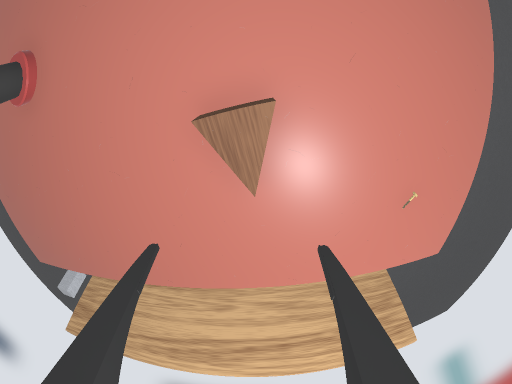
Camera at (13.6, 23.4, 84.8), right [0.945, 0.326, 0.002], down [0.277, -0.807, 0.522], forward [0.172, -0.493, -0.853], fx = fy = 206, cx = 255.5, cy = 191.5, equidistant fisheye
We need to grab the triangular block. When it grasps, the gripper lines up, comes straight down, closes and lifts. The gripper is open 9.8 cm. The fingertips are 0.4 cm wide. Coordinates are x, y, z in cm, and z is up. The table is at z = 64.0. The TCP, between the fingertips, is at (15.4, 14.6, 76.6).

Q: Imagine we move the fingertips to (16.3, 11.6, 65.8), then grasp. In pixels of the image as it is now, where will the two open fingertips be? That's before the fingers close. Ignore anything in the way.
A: (199, 196) and (288, 195)

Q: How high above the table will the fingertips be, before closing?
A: 1.8 cm

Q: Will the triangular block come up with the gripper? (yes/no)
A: no

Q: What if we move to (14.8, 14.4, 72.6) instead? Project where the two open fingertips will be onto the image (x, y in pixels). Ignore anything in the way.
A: (168, 208) and (296, 208)

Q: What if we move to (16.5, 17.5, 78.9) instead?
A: (164, 249) and (376, 244)

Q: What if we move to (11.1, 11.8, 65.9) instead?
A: (157, 182) and (243, 181)

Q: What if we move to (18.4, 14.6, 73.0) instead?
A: (211, 223) and (338, 221)
